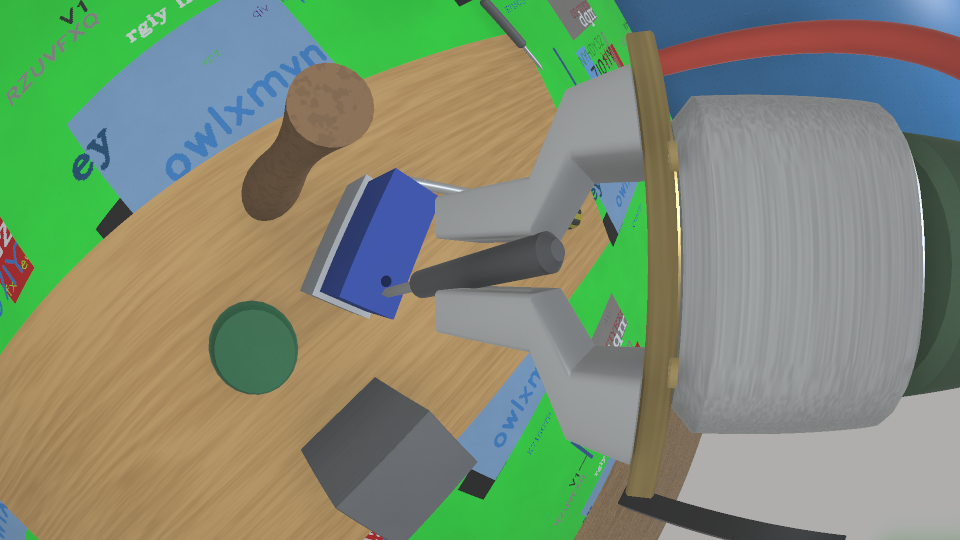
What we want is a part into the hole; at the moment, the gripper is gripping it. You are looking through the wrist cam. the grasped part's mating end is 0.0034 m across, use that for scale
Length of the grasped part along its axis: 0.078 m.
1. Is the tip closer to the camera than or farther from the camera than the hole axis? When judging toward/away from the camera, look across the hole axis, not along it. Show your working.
Tip at (382, 293), hole at (386, 281)
Gap along the axis ≈ 2.3 mm
Pushed straight in, it lands at (379, 293)
Its miss has a component of 5.1 px closer to the camera
Scale that way ≈ 2.46 px/mm
Offset = 5.1 / 2.46 = 2.1 mm
=> Closer

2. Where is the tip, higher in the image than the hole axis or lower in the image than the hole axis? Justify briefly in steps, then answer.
Tip at (382, 293), hole at (386, 281)
Gap along the axis ≈ 2.3 mm
Pushed straight in, it lands at (379, 293)
Its miss has a component of 13.0 px down in the image
Scale that way ≈ 2.75 px/mm
Offset = 13.0 / 2.75 = 4.7 mm
=> Lower

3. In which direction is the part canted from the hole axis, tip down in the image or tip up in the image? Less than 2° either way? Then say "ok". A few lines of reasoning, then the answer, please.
Tip at (382, 293)
50 mm back along its center line: (467, 272)
If it were straight, that would be at (470, 307)
The difference has a component of 34.6 px up in the image
At about 4.14 px/mm, that's 34.6 / 4.14 = 8.4 mm
Its tail end leans asin(8.4 / 50) = 10° that way, so its tip points down in the image
=> Down
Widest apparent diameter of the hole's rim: 12 px
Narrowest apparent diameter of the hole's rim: 11 px
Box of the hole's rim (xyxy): [380, 275, 391, 287]
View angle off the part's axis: 25°
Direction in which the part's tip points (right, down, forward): [-0.63, 0.17, 0.75]
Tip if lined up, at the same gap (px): (389, 281)
